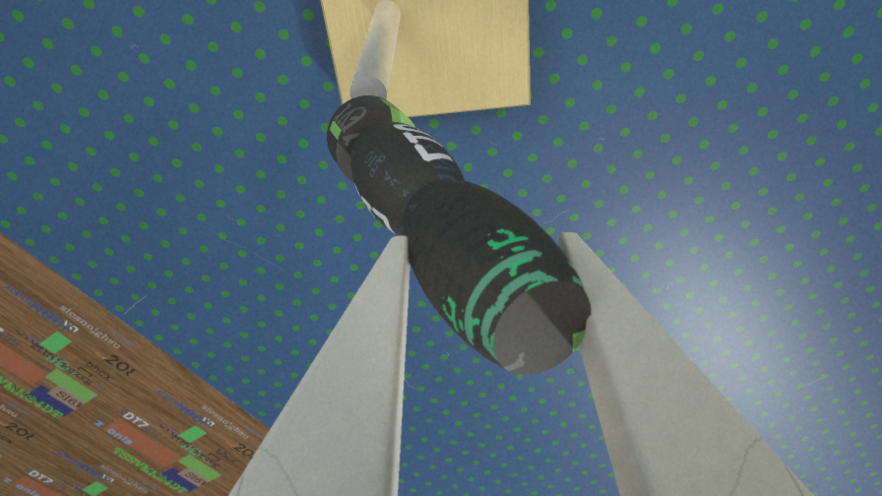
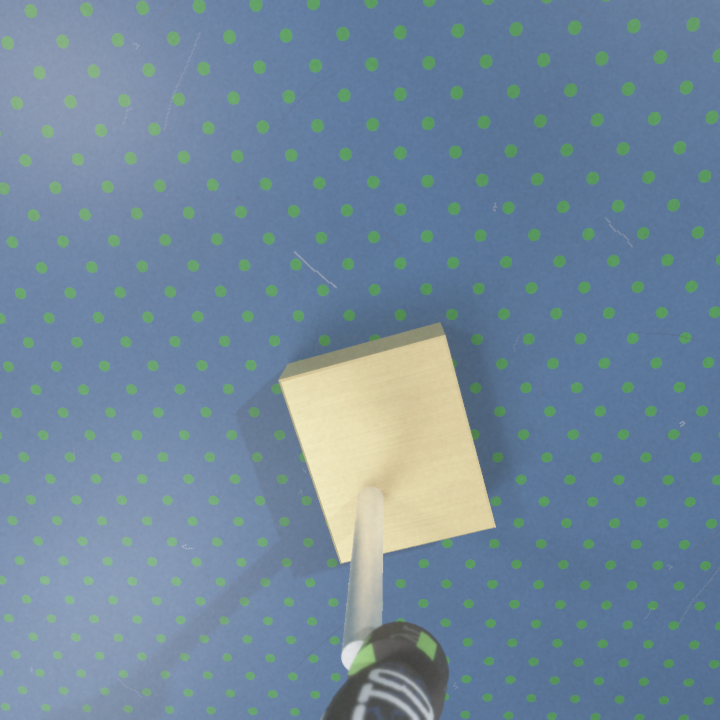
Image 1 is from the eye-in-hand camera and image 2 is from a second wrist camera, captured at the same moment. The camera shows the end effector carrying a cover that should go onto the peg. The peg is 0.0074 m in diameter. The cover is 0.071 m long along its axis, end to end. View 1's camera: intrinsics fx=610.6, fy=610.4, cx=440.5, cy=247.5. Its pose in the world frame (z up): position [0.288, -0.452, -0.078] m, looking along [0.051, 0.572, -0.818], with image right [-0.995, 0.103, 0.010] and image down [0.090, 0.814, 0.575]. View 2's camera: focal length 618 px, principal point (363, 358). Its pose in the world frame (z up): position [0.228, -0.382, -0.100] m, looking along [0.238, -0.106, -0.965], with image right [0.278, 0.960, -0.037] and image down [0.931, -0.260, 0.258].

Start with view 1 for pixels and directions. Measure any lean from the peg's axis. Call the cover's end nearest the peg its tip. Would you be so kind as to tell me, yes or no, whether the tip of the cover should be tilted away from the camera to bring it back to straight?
No

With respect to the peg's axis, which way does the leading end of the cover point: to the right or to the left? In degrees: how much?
18 degrees left

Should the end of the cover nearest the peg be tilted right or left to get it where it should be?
right

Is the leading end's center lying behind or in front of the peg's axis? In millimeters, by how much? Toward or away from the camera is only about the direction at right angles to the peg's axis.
7.4 mm behind
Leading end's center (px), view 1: (366, 135)
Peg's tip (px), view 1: (368, 93)
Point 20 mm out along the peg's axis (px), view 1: (358, 136)
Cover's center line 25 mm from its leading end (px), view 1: (405, 177)
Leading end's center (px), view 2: (403, 667)
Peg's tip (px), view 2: (361, 657)
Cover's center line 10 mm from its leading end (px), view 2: (393, 693)
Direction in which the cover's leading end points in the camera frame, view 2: [0.21, 0.08, 0.97]
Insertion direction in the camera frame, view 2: [0.04, -0.26, 0.97]
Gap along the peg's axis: 3.0 mm
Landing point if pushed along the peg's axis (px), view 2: (402, 655)
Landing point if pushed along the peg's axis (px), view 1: (367, 129)

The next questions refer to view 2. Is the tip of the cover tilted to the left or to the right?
The tip is tilted to the right.

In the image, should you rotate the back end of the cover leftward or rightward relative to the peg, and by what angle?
Rightward, 10°
